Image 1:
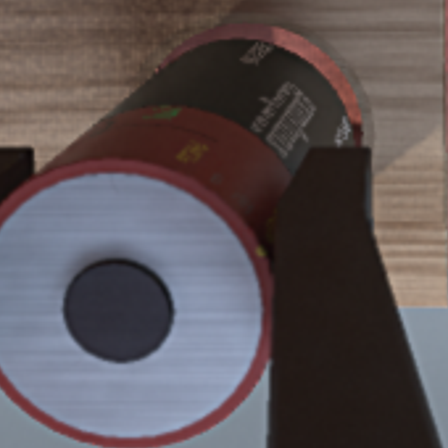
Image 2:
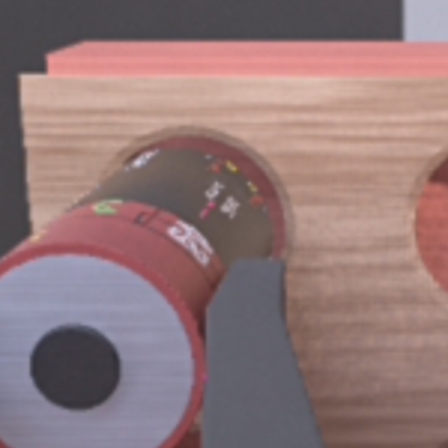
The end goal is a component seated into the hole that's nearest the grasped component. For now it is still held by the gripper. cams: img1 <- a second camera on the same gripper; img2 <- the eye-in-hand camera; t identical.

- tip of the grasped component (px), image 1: (244, 146)
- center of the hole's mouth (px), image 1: (249, 135)
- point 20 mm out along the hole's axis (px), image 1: (218, 174)
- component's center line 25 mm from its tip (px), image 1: (203, 199)
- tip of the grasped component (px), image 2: (182, 236)
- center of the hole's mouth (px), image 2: (191, 227)
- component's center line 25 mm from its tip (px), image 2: (147, 278)
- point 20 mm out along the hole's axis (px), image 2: (167, 258)
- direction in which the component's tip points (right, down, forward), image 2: [0.00, -0.22, 0.98]
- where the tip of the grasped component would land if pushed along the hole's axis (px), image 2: (189, 227)
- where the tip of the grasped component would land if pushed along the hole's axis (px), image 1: (252, 134)
